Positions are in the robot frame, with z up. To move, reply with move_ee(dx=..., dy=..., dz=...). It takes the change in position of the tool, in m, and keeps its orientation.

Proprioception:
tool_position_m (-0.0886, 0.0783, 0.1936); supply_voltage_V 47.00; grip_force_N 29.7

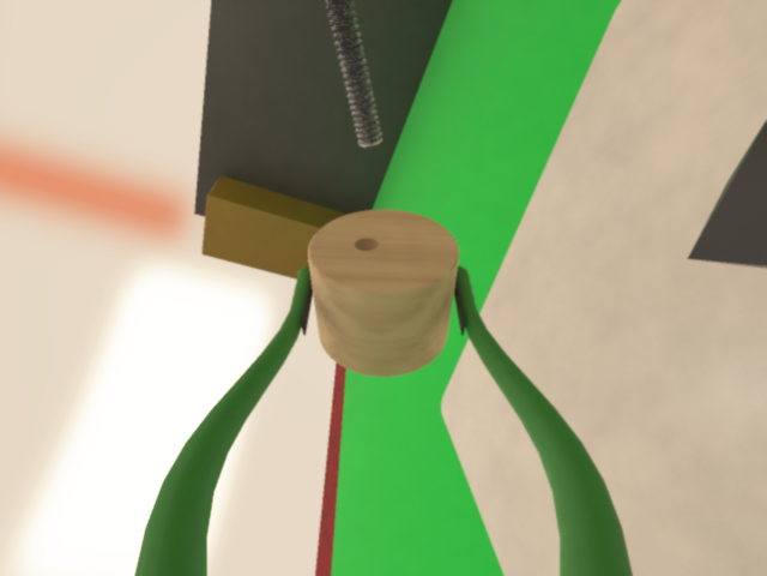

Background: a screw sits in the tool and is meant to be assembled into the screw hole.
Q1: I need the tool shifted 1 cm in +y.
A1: move_ee(dx=0.0000, dy=0.0100, dz=0.0000)
